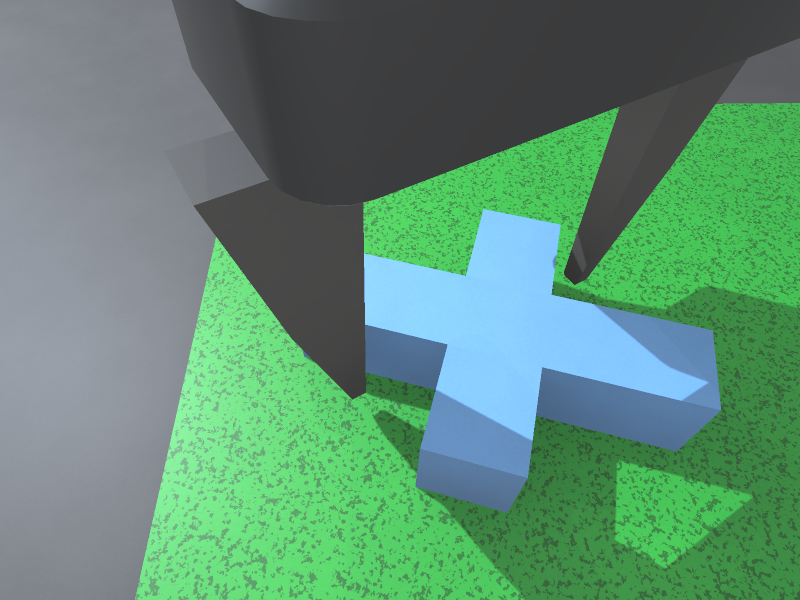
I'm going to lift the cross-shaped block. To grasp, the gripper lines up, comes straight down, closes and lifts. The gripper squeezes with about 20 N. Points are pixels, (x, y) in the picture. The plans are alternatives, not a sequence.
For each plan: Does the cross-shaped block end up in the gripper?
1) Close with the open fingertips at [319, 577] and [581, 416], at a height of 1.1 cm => No.
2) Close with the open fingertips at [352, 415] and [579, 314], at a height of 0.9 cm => Yes.
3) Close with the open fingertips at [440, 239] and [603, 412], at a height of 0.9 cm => No.
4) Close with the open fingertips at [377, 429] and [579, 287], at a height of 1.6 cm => Yes.
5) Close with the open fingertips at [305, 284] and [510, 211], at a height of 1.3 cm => No.
